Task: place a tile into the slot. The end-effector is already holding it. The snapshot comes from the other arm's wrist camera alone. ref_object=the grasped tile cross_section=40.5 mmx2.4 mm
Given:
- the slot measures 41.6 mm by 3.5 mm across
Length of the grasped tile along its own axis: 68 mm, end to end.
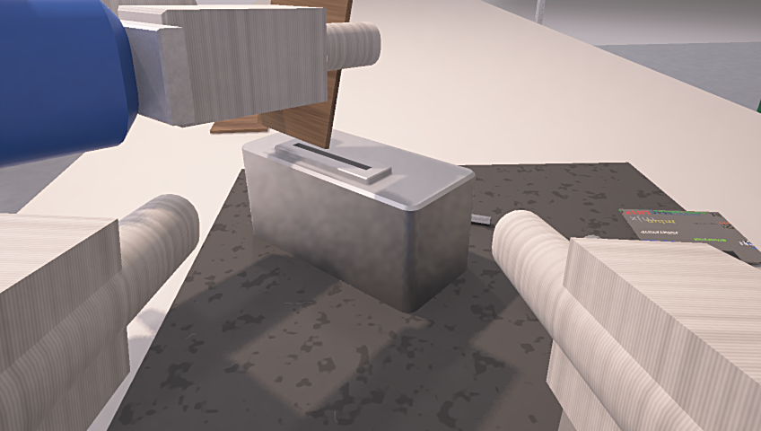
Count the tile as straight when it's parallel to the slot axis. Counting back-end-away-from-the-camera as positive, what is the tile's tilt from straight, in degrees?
8.2 degrees
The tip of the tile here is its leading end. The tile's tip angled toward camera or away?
toward
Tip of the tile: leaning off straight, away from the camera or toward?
Toward
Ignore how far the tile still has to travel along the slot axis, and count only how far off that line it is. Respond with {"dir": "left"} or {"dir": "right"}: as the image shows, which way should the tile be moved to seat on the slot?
{"dir": "right"}
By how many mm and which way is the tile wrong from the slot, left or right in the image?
14.8 mm left
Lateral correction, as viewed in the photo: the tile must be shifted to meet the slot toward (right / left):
Right
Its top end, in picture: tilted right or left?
right
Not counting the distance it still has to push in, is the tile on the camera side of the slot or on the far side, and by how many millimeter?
On the far side, 5.0 mm.
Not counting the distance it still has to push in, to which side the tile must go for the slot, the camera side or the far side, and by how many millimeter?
To the camera side, 5.0 mm.
